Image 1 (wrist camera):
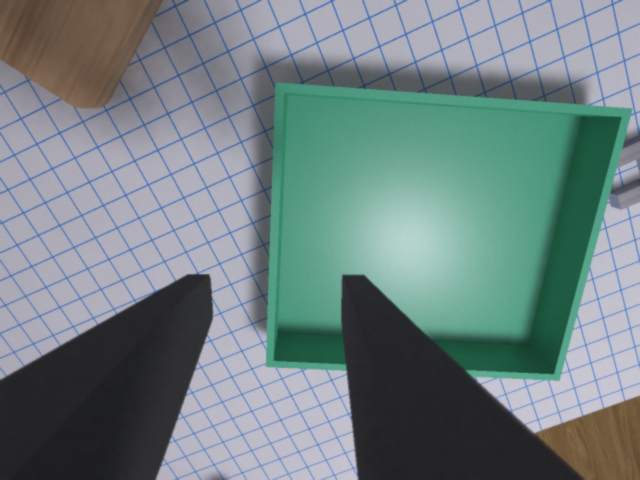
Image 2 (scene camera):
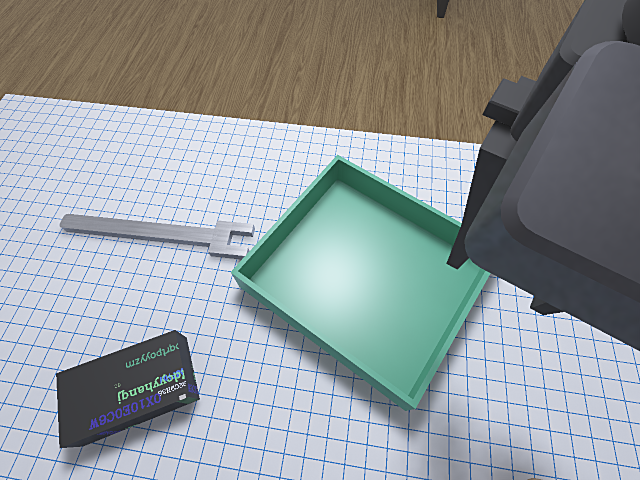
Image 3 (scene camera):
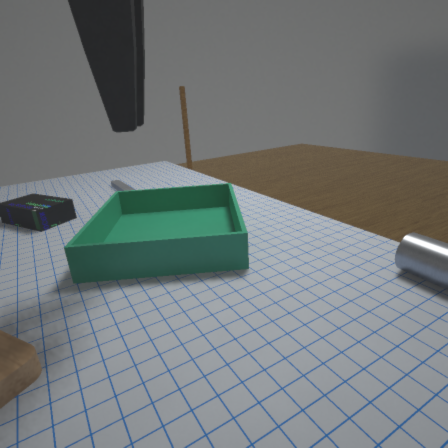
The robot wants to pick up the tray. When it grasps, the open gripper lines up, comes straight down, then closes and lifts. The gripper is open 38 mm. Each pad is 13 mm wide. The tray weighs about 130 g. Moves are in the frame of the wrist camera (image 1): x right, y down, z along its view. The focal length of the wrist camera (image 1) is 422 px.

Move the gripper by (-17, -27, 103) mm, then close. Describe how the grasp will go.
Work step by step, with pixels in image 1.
Open fingertips: (229, 220) and (299, 220)
Their height above the table: 11 mm
Way in: clear.
The fingers overlap it by 22 mm from their tips.
Width at the pads: 4 mm
Once gripped, the pads press on it head-on.
Weight: about 130 g
Center of mass: (422, 235), 80 mm horizontally from the middle of where it's gripped
The pads can hold that.
Answer: It's held firmly, and lifts cleanly.

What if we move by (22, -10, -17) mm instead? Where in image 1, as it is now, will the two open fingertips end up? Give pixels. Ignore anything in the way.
(282, 263) and (431, 263)

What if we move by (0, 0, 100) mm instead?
(260, 270) and (331, 270)

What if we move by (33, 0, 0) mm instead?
(325, 295) and (454, 295)

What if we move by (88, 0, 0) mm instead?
(509, 295) and (637, 295)

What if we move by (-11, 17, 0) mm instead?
(174, 353) and (303, 352)

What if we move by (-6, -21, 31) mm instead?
(216, 226) and (319, 226)

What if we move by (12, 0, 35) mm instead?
(268, 283) and (368, 283)
